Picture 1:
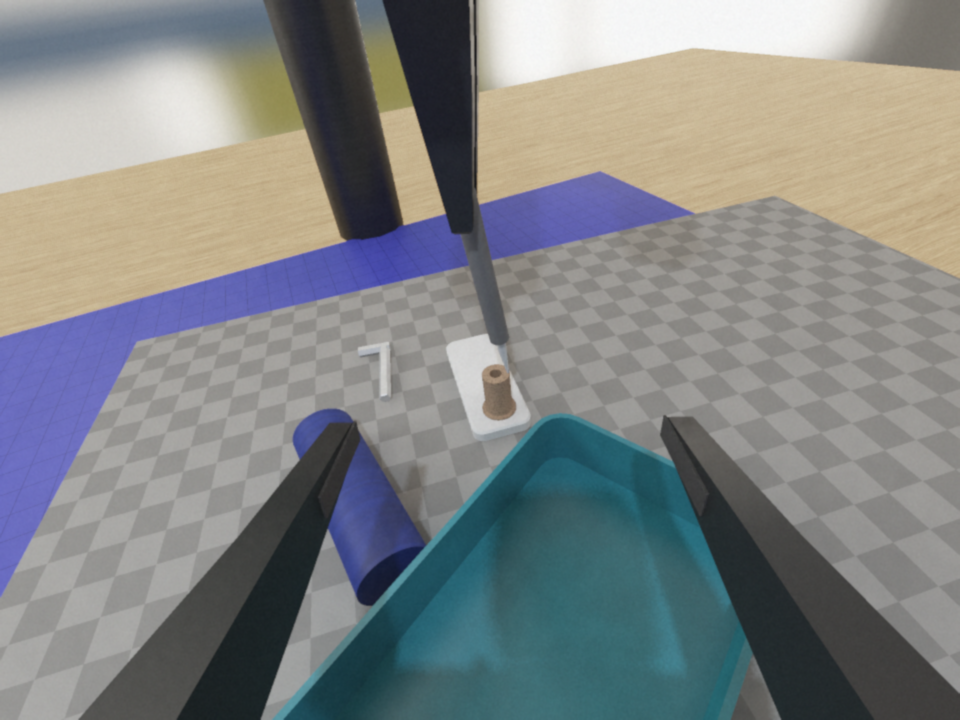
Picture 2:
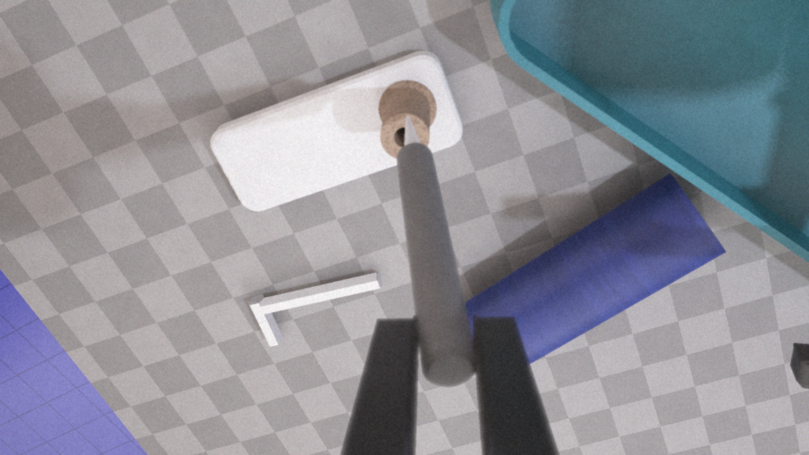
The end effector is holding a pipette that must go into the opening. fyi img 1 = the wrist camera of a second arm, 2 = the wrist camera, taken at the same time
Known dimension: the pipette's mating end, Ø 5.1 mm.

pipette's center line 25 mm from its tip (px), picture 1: (498,335)
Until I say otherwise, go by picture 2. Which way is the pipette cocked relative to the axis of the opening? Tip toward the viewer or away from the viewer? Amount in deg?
5° toward
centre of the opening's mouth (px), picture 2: (404,137)
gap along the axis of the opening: 1 mm
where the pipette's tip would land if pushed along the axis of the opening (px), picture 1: (508,374)
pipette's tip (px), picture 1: (507,372)
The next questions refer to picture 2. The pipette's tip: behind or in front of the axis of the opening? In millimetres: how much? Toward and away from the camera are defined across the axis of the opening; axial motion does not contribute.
6 mm in front
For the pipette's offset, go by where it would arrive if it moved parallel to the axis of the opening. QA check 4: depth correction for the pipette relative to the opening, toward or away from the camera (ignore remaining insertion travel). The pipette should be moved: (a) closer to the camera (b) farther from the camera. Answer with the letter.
b
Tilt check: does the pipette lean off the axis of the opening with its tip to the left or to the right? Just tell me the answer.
left
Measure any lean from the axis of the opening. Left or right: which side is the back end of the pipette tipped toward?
Right
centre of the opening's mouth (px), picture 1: (495,373)
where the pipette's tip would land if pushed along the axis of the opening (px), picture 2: (407,116)
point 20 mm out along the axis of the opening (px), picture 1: (491,341)
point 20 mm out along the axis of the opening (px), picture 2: (401,167)
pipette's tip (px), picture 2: (407,118)
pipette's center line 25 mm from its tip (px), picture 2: (415,163)
